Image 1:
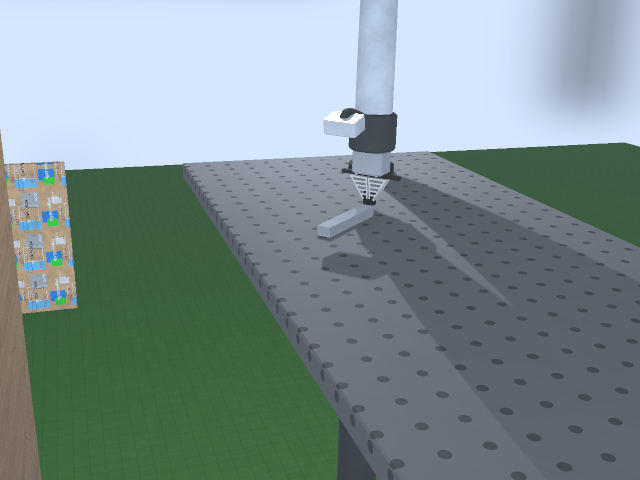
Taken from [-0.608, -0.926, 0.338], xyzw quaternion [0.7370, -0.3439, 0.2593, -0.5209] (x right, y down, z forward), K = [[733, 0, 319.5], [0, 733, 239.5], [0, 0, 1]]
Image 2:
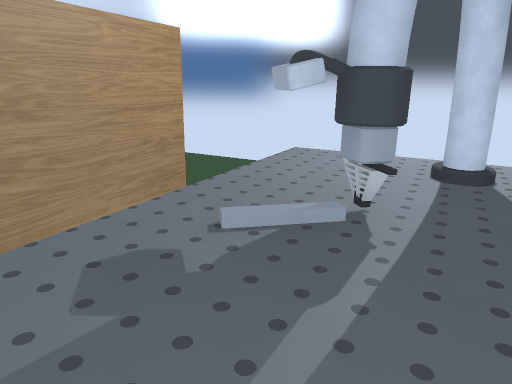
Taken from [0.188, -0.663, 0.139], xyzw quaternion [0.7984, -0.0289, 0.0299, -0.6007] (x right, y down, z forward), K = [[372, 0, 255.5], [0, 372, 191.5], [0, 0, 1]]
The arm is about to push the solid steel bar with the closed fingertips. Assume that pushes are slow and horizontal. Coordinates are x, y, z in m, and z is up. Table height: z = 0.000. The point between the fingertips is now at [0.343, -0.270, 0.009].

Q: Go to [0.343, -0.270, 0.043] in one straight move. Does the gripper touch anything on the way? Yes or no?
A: No
